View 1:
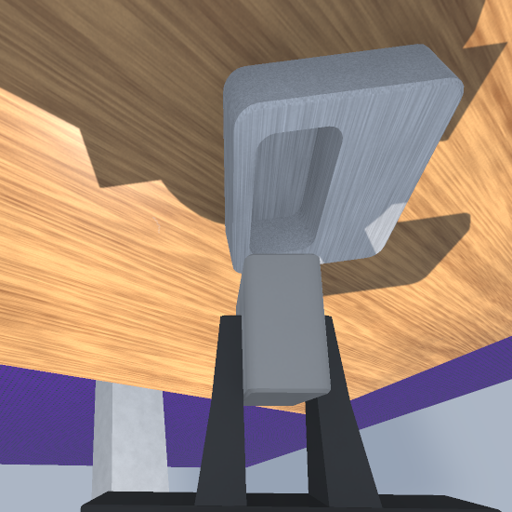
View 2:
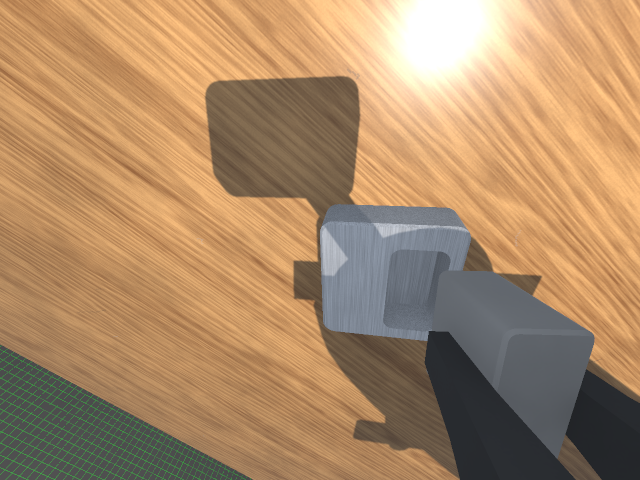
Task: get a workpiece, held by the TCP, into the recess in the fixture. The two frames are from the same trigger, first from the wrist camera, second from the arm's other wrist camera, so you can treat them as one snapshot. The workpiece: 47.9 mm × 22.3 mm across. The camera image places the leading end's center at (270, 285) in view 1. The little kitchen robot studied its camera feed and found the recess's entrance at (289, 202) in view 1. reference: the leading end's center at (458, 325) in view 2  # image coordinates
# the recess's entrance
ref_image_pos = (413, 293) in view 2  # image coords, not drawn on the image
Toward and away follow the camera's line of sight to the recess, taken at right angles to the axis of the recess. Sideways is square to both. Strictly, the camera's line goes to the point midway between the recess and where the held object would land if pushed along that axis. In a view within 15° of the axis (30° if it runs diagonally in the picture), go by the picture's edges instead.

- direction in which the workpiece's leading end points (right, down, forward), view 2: [0.02, -0.26, 0.97]
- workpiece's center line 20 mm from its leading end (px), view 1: (273, 339)
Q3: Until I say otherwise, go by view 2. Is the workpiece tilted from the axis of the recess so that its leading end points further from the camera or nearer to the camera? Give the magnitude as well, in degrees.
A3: 11° further
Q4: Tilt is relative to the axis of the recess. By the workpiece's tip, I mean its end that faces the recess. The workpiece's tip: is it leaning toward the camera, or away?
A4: away
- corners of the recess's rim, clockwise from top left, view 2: (391, 248), (452, 252), (433, 332), (382, 327)
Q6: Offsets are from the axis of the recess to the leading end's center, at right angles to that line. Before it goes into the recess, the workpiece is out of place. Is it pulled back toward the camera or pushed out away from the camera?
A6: Pulled back
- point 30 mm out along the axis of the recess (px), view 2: (423, 339)
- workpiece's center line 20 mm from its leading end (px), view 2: (487, 358)
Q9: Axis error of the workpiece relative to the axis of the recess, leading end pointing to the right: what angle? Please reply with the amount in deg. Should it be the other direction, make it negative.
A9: -13
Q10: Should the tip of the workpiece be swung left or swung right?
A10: It should be swung right.
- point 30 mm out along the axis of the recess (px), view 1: (311, 262)
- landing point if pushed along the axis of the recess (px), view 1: (254, 227)
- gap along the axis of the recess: 29.4 mm
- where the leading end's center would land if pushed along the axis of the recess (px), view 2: (442, 280)
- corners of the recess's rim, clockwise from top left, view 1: (256, 135), (347, 123), (312, 248), (248, 257)
